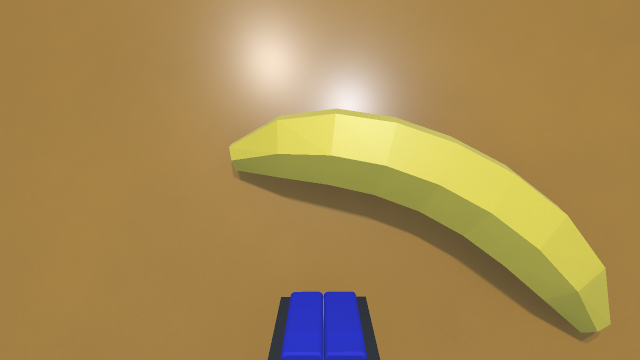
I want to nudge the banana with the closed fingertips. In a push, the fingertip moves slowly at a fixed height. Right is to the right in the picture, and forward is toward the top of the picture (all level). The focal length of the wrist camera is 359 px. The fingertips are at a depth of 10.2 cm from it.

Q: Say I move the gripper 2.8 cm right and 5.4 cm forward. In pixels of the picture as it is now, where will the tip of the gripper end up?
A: (411, 151)

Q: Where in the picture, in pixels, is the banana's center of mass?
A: (429, 187)

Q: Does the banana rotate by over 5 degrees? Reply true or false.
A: true
